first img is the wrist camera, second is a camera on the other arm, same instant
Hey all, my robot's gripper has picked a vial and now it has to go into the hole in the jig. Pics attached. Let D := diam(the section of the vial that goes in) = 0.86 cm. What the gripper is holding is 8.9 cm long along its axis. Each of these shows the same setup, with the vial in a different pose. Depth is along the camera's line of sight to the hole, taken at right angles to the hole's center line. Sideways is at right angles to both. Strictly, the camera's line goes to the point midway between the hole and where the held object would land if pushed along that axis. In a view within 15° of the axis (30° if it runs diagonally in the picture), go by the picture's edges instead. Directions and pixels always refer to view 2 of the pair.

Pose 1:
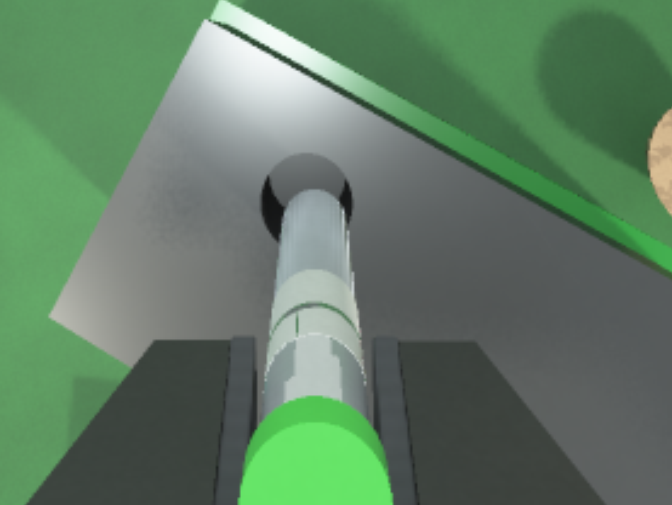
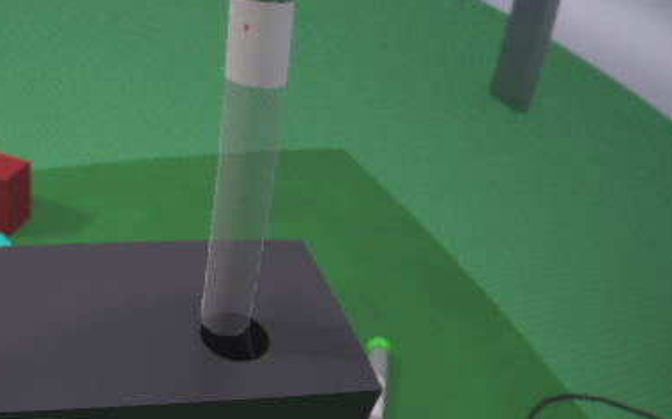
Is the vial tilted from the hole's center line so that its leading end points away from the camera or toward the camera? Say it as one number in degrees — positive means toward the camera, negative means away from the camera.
2.7
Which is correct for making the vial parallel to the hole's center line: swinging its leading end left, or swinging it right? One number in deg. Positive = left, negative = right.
3.4
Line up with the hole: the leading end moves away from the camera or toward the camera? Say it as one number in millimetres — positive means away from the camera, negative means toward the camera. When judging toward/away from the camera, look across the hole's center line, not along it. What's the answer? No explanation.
0
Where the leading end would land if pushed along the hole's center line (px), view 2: (222, 331)

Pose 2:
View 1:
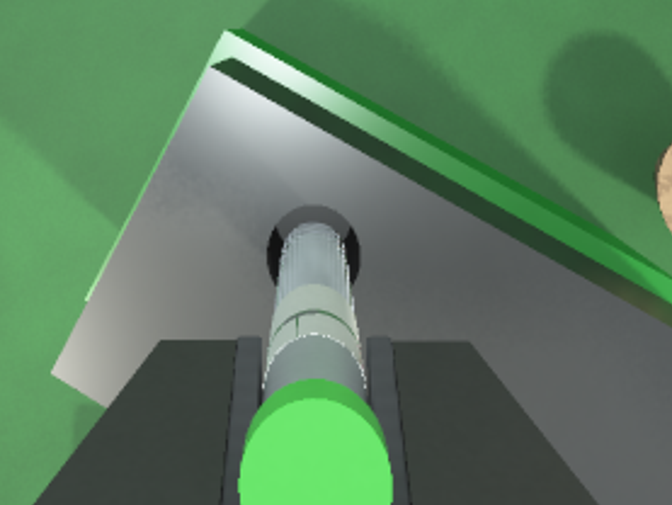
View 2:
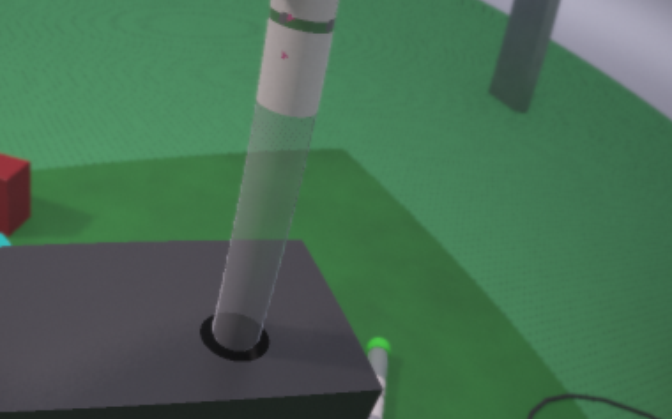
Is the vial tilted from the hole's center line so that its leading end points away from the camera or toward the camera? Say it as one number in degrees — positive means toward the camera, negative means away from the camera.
0.0
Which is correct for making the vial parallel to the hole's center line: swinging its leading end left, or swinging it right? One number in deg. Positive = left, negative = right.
0.0
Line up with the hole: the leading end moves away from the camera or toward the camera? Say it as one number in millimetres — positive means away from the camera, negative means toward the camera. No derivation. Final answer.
0
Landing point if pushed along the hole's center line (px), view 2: (234, 336)
